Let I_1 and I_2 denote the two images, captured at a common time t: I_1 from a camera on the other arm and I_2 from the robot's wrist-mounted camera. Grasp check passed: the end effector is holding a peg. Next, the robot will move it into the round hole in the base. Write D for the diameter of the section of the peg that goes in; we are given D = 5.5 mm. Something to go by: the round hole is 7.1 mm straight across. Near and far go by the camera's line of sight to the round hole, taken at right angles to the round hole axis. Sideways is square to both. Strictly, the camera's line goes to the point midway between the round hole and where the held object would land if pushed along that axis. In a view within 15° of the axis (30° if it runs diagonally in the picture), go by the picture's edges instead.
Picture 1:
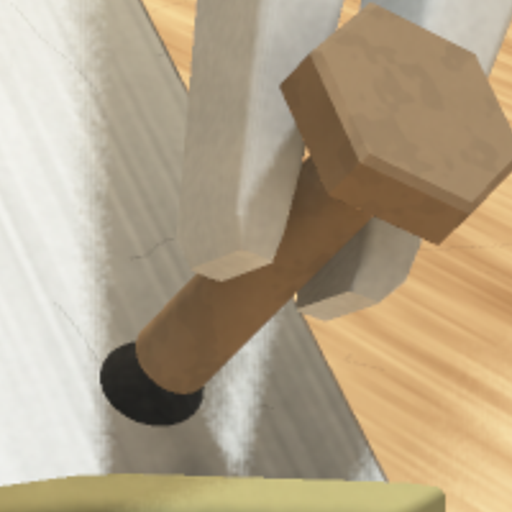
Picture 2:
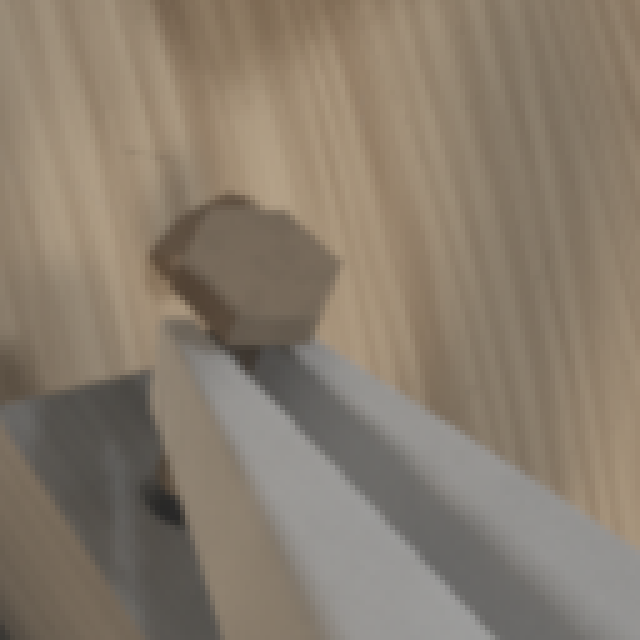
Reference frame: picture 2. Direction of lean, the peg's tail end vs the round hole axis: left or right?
left
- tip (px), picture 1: (172, 358)
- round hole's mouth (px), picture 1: (152, 383)
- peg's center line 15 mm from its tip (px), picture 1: (292, 235)
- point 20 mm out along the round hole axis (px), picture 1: (229, 194)
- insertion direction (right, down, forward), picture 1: [-0.38, 0.64, 0.67]
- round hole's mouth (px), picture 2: (170, 498)
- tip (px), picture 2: (181, 475)
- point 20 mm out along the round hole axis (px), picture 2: (275, 368)
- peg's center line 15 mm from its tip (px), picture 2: (221, 373)
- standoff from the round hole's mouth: 3.3 mm
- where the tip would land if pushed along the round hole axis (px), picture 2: (165, 495)
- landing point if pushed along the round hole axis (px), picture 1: (159, 387)
